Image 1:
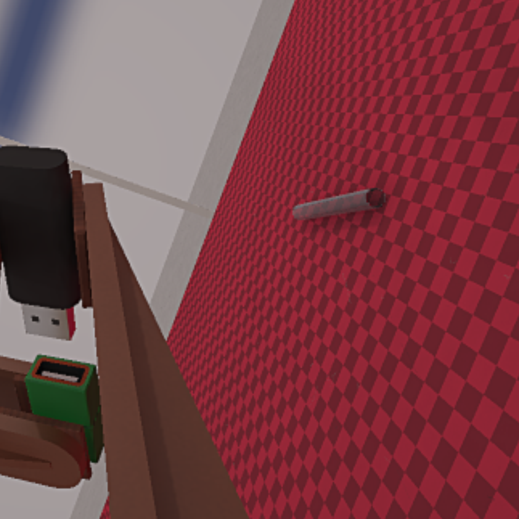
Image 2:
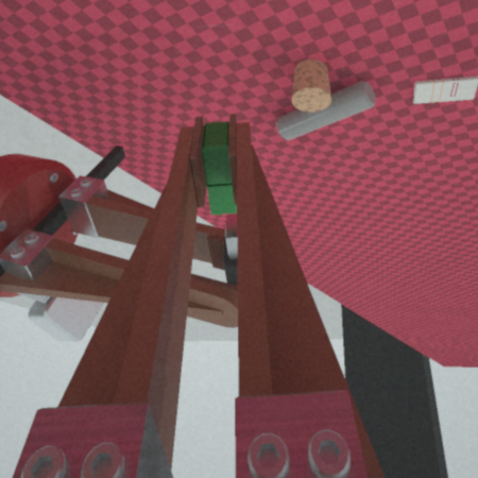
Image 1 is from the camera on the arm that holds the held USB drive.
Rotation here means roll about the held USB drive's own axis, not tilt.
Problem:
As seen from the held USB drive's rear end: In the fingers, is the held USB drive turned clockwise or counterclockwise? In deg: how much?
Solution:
clockwise, 19.8°

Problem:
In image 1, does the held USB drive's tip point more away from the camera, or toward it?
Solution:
away
